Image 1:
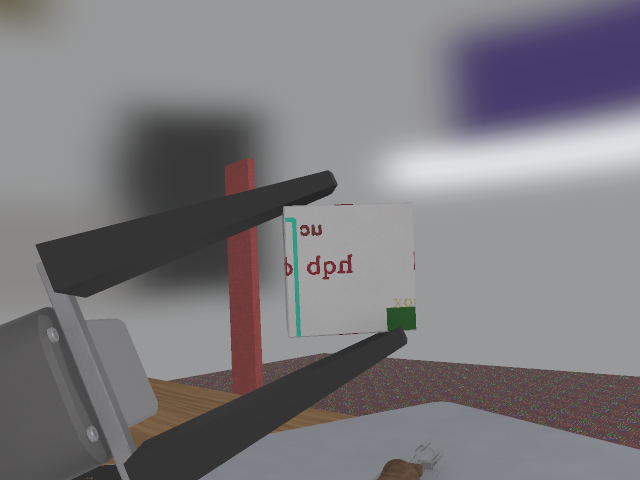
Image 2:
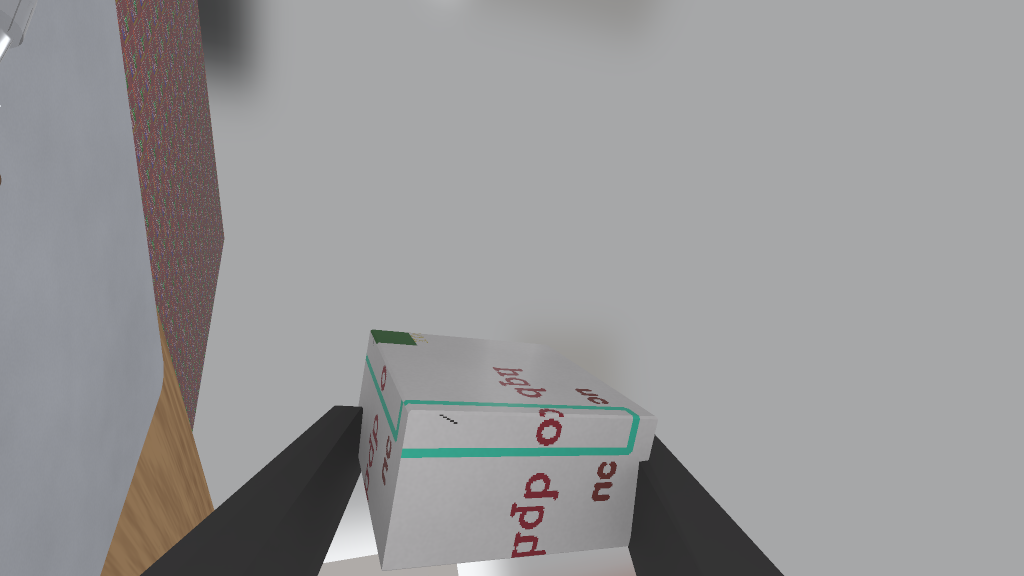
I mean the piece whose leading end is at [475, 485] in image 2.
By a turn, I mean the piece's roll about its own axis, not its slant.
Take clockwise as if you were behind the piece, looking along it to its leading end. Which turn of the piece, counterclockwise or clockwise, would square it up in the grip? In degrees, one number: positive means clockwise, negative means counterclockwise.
21
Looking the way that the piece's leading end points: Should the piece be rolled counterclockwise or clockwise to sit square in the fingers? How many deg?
clockwise, 21 degrees
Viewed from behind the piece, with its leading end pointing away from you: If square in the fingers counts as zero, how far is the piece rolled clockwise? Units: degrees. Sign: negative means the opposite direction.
-21
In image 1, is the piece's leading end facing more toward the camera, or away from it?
toward
